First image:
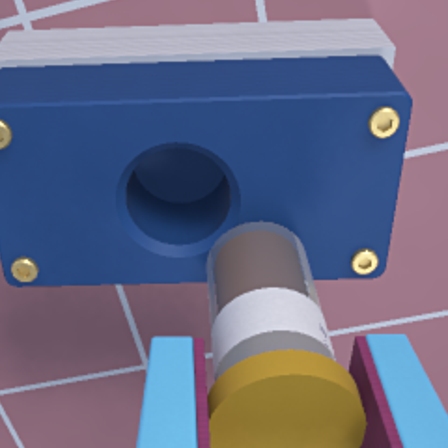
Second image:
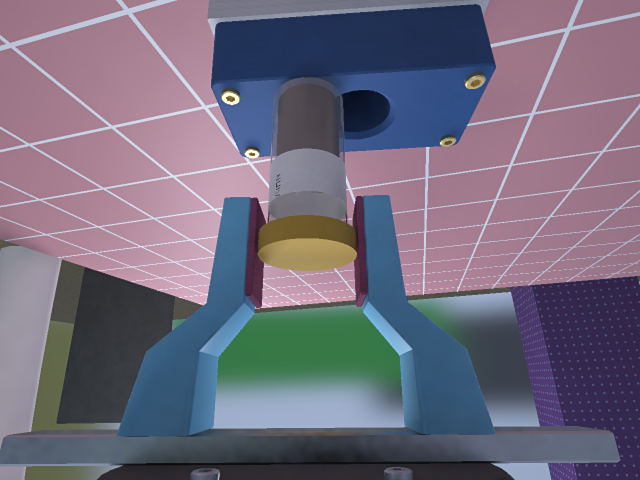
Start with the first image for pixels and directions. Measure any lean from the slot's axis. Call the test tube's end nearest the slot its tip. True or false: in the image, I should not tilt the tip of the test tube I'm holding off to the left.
True

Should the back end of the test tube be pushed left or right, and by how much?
Left, 2°

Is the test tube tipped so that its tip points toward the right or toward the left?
Its tip points toward the left.

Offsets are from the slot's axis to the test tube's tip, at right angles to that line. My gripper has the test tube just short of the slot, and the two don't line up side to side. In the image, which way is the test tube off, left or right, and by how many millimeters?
Right, 16 mm

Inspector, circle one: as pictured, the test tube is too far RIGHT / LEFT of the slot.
Right

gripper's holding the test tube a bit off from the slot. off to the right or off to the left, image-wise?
to the right

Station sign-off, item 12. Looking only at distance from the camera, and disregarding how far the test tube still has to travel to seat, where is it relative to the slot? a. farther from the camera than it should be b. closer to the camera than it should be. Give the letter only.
a

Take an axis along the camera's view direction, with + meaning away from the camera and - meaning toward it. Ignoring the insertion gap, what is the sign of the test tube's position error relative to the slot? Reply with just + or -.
+
